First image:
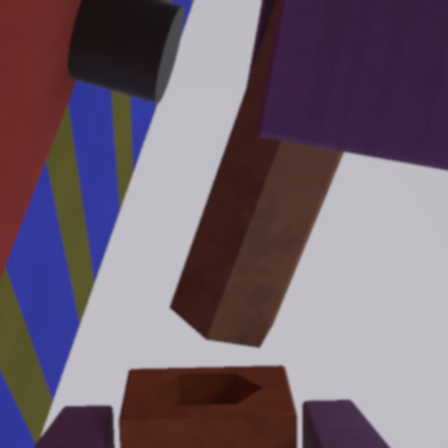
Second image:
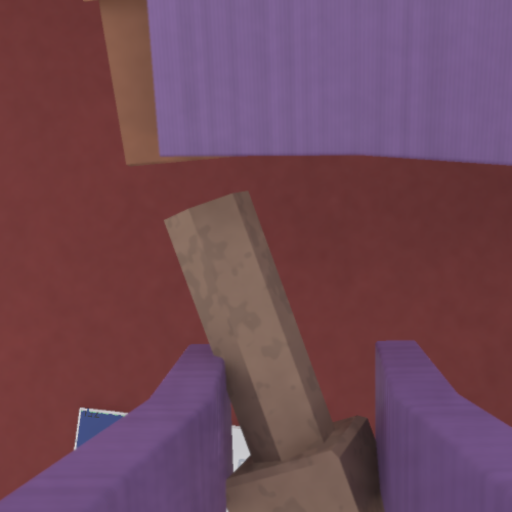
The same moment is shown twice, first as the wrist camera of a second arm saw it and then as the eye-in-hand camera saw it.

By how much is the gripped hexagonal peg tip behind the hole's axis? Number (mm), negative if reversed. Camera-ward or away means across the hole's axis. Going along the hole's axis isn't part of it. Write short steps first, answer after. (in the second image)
The second image: tip at [206, 205], hole at [199, 143]
The first image: tip at [222, 316], hole at [207, 388]
Let g be the gap along the axis, d the offset away from the second image's camera, and s the offset to the right in the second image
s ≈ -0.2 mm
In the second image it looks 8.5 mm out along the axis: 0.97 g - 0.23 d = 8.5
In the first image it looks 1.8 mm across the axis (right is positive): -0.99 d - 0.11 s = 1.8
Solving: g = 8.3 mm, d = -1.8 mm
=> -1.8
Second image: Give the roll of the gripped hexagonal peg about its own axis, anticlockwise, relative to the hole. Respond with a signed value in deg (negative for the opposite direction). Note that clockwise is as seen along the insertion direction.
14
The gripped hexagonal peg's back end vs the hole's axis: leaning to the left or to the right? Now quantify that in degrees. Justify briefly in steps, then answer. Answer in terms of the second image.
Tip at [206, 205]
30 mm back along its center line: [280, 407]
If it were straight, that would be at [231, 394]
The difference has a component of 44.7 px to the right
At about 6.9 px/mm, that's 44.7 / 6.9 = 6.5 mm
Its back end leans asin(6.5 / 30) = 13° that way, so its tip points to the left
=> 13° right
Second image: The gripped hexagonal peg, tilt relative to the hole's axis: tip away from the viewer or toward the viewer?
Away
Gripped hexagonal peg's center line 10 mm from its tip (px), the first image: [251, 238]
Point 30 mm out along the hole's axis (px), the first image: [201, 116]
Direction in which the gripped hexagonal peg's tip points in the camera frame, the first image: [-0.31, 0.81, 0.50]
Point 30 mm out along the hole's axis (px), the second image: [225, 339]
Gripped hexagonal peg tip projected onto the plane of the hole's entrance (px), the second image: [198, 146]
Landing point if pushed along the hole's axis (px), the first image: [223, 388]
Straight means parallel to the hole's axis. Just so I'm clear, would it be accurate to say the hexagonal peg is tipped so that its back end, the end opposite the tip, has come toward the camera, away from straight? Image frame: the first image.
Yes
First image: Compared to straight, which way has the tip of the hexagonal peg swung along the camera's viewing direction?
Away from the camera
